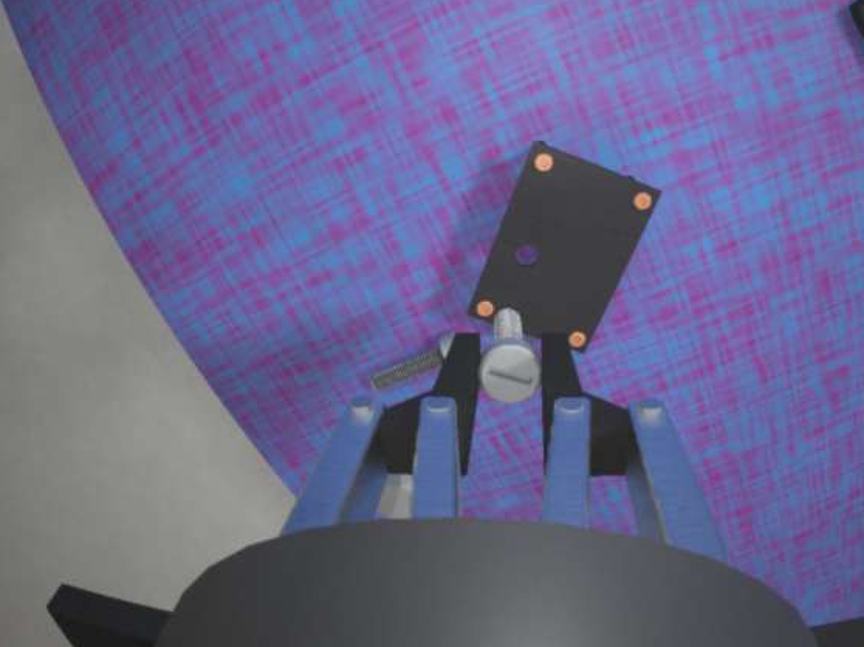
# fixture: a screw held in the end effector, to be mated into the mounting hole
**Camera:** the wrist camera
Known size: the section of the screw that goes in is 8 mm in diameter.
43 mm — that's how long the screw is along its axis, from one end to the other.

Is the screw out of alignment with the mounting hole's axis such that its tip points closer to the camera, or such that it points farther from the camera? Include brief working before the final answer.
If it were straight, the screw would be seen about 28° from end-on
It's seen about 18° from end-on
Its tail end leans 28 - 18 = 10° closer to the camera, so its tip points farther from the camera
Answer: Farther

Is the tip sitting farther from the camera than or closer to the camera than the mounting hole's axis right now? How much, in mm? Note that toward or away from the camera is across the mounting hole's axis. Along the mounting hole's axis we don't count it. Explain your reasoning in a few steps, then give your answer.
Tip at (507, 320), mounting hole at (526, 256)
Gap along the axis ≈ 38.5 mm
Pushed straight in, it lands at (508, 271)
Its miss has a component of 14.6 px farther from the camera
Scale that way ≈ 2.59 px/mm
Offset = 14.6 / 2.59 = 5.6 mm
Answer: Farther, 5.6 mm

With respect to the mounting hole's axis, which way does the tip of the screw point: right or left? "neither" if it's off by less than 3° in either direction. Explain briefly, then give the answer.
Tip at (507, 320)
30 mm back along its center line: (509, 356)
If it were straight, that would be at (505, 374)
The difference has a component of 3.6 px right
At about 3.9 px/mm, that's 3.6 / 3.9 = 0.9 mm
Its tail end leans asin(0.9 / 30) = 2° that way, so its tip points left
Answer: neither

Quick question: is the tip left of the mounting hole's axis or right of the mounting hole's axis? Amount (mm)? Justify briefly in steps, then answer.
Tip at (507, 320), mounting hole at (526, 256)
Gap along the axis ≈ 38.5 mm
Pushed straight in, it lands at (508, 271)
Its miss has a component of 18.5 px left
Scale that way ≈ 2.8 px/mm
Offset = 18.5 / 2.8 = 6.6 mm
Answer: Left, 6.6 mm

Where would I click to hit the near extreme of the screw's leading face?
(507, 308)

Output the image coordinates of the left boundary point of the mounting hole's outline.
(514, 256)

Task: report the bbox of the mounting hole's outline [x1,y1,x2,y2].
[514, 244, 538, 267]

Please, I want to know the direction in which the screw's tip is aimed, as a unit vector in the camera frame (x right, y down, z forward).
[-0.05, -0.28, 0.96]

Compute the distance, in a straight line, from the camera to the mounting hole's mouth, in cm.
21.6 cm

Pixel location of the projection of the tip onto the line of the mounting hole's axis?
(529, 303)

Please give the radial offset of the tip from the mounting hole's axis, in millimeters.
8.7 mm
